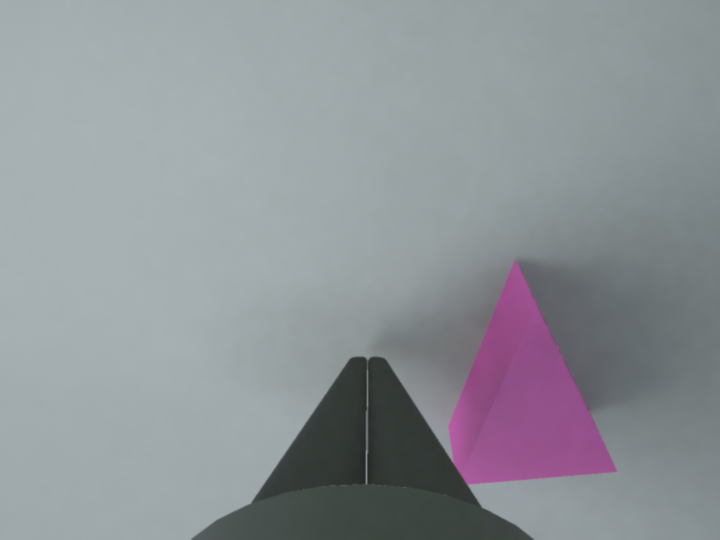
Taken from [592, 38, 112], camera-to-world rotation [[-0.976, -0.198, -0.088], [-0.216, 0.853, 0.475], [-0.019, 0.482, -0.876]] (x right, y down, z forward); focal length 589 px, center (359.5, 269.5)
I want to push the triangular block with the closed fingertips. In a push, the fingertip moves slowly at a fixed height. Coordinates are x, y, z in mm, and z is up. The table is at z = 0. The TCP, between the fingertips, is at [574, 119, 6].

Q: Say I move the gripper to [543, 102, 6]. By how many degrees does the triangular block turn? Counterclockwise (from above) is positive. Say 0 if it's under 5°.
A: -33

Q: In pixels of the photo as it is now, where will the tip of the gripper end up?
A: [525, 329]
